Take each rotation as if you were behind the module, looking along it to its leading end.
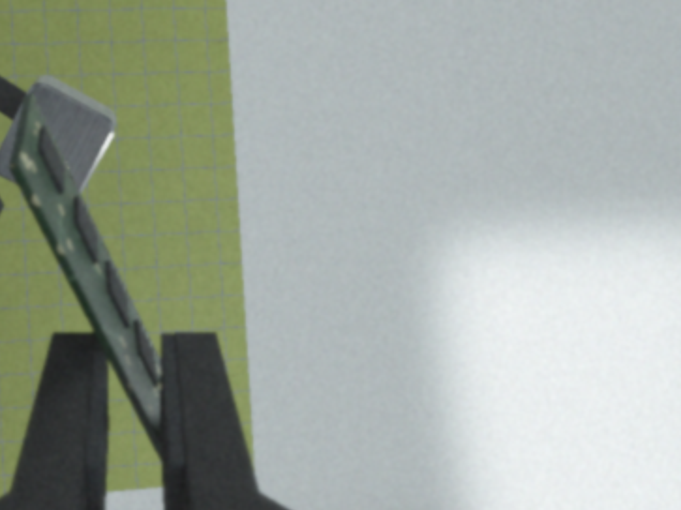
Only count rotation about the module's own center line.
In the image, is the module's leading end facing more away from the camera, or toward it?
away
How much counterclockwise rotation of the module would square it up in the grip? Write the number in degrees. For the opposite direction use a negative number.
-22
